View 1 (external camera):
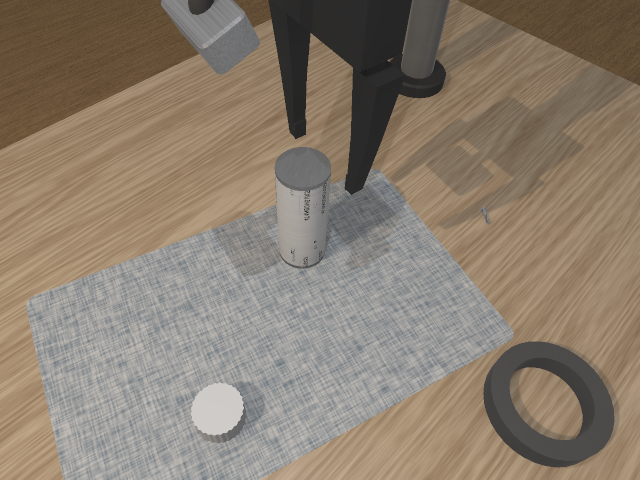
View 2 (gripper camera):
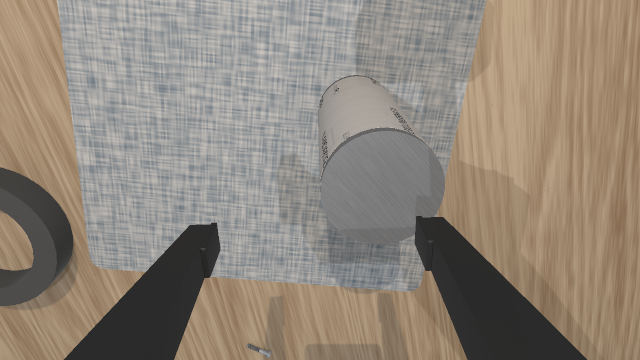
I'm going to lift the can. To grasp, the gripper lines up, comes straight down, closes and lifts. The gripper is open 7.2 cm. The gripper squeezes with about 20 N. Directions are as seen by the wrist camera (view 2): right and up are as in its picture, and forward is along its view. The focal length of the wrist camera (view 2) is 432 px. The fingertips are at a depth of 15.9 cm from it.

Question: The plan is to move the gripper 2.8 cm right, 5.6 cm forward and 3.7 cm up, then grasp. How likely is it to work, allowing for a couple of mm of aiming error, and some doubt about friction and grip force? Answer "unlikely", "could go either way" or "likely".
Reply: likely
